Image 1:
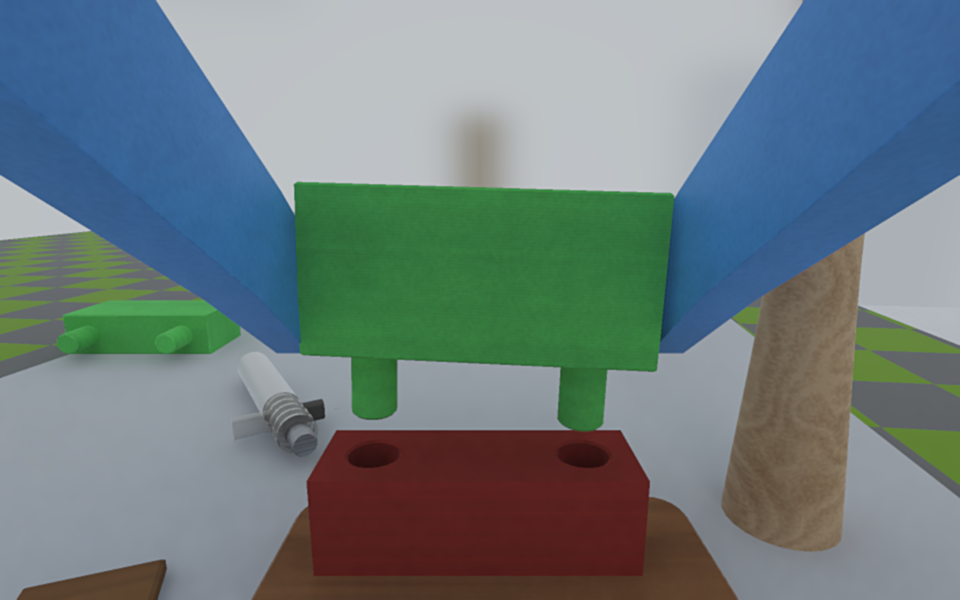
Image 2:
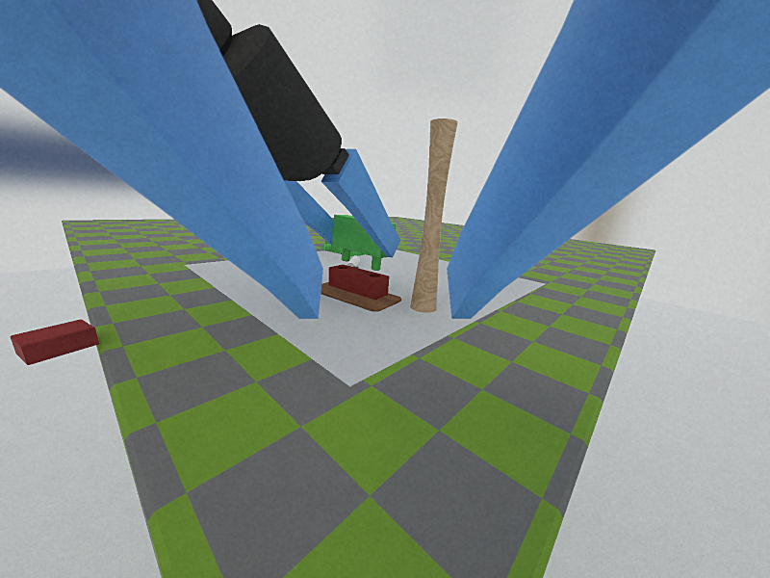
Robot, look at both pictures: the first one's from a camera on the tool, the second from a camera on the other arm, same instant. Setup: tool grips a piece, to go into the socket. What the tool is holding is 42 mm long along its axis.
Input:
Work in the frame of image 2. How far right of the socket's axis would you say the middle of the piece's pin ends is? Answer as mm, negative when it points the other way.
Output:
2
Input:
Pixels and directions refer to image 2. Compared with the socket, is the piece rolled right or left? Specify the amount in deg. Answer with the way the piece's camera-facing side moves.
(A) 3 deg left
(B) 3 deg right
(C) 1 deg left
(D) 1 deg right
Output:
A
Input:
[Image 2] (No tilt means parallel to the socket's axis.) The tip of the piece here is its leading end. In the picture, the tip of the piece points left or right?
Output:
left
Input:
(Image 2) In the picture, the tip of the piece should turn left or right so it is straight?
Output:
right
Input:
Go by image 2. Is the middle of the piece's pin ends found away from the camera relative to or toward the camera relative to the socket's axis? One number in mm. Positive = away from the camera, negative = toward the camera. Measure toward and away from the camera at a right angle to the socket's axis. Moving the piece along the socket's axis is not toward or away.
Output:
2
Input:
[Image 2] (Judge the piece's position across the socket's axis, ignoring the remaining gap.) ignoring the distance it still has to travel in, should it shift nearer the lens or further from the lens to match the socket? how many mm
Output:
nearer the lens, 2 mm
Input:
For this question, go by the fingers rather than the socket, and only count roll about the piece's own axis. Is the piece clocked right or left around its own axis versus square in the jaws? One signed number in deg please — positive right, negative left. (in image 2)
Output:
-3
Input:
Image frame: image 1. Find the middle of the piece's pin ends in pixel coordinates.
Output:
(476, 417)
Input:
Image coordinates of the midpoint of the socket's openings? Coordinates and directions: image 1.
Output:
(478, 453)
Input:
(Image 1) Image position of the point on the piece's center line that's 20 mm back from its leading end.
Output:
(479, 314)
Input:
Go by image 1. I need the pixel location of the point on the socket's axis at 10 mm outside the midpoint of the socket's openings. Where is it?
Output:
(478, 402)
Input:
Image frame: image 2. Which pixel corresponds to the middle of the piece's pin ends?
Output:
(360, 264)
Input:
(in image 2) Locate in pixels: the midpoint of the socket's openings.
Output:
(358, 271)
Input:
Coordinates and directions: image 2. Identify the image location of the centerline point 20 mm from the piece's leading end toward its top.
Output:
(361, 243)
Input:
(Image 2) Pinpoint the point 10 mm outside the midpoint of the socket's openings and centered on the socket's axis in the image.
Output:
(358, 260)
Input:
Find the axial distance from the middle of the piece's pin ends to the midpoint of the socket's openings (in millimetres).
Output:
6
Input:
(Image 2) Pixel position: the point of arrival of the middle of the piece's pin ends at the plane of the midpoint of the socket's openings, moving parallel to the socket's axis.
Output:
(359, 270)
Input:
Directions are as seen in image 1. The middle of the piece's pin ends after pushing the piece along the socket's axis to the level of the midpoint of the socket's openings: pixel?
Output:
(476, 445)
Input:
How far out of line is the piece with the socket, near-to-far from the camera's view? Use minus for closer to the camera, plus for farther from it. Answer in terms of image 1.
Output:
+3 mm
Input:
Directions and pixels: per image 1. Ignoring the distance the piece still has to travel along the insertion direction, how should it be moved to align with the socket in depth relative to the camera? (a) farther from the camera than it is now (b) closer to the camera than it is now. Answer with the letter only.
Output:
b
